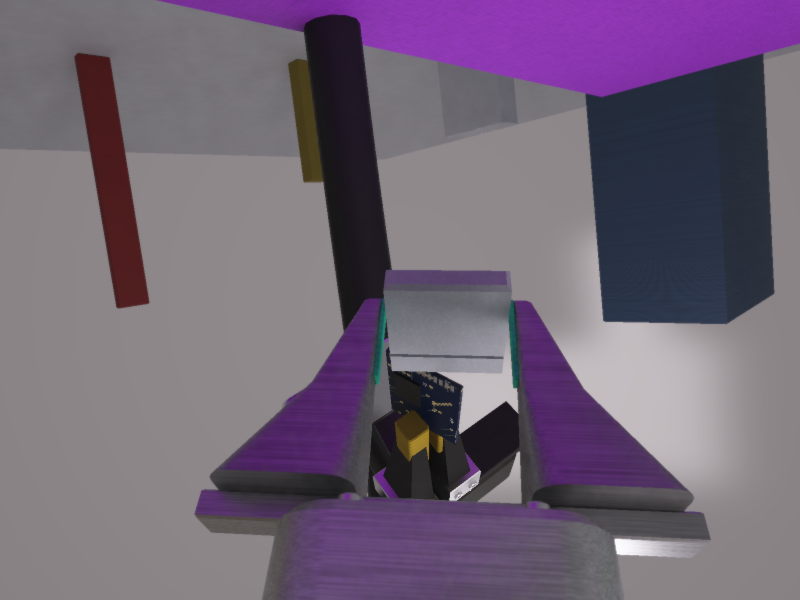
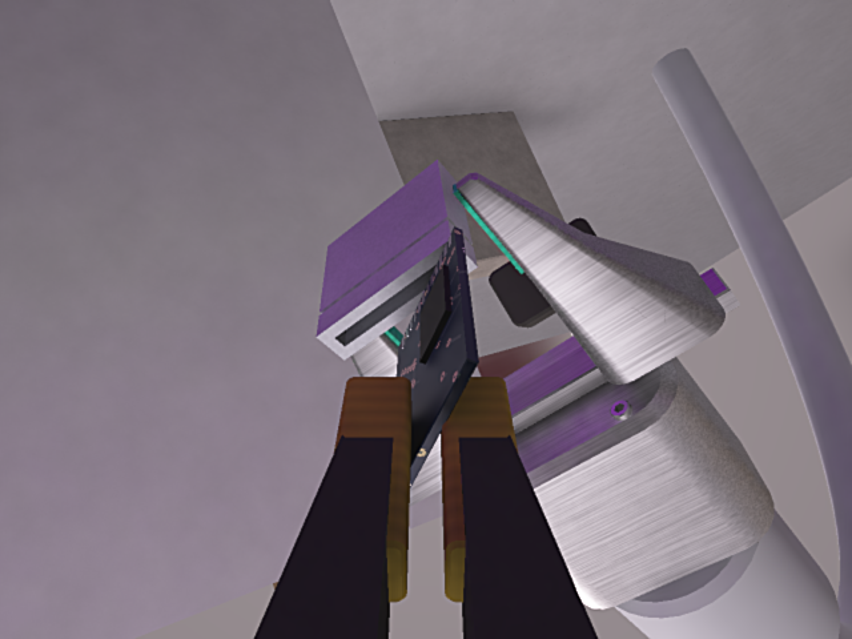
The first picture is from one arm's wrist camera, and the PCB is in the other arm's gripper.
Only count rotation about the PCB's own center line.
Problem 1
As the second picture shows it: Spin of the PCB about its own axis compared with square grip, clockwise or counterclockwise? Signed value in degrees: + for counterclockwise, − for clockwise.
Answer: -22

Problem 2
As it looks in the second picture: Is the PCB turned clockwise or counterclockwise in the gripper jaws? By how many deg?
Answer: clockwise, 22°

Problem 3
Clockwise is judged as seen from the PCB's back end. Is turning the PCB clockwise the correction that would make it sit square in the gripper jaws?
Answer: no

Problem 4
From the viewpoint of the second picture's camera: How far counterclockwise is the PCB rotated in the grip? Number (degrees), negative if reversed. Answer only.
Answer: -22
